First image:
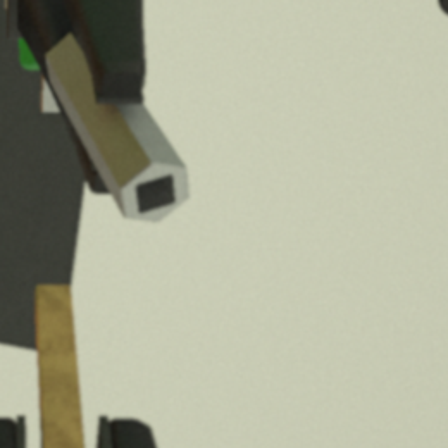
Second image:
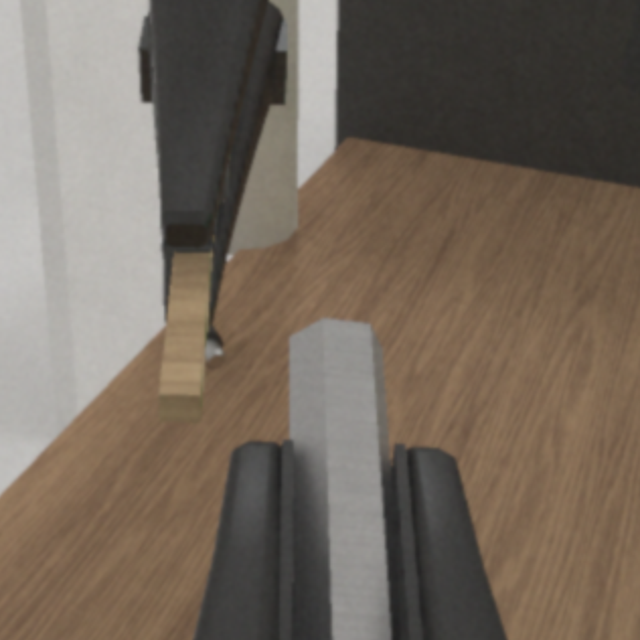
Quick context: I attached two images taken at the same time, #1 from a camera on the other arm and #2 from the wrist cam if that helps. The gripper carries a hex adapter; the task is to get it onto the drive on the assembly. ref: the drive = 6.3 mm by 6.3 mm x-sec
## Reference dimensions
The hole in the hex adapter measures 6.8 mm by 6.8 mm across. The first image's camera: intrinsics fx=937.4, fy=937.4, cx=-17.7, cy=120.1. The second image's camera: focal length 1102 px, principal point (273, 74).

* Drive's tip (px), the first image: (53, 298)
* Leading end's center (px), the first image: (155, 194)
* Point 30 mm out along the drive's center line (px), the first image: (46, 194)
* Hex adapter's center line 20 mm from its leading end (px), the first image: (116, 128)
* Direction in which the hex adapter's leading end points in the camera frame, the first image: [0.22, 0.54, -0.81]
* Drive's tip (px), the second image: (179, 408)
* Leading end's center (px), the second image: (336, 341)
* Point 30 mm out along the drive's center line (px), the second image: (163, 593)
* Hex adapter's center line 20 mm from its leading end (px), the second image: (341, 477)
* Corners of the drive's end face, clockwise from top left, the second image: (158, 393), (200, 394), (201, 422), (159, 422)
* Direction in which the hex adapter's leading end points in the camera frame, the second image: [0.00, -0.72, 0.69]
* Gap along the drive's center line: 1.6 mm
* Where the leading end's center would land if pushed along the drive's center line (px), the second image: (335, 333)
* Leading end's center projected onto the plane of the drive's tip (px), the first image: (156, 200)

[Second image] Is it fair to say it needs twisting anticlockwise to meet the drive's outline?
Yes

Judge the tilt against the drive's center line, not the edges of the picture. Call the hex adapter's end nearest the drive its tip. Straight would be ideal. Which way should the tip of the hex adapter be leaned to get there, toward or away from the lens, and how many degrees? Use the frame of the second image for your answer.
Away from the lens, 14°

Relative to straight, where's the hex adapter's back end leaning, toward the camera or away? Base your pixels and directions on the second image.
It's leaning away from the camera.

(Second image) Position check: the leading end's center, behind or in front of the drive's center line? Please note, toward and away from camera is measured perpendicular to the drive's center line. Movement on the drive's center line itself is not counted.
In front

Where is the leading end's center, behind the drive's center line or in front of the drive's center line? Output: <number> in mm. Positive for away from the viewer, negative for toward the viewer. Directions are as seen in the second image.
-16.5

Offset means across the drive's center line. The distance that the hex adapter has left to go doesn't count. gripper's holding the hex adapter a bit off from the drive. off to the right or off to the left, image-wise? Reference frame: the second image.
to the right
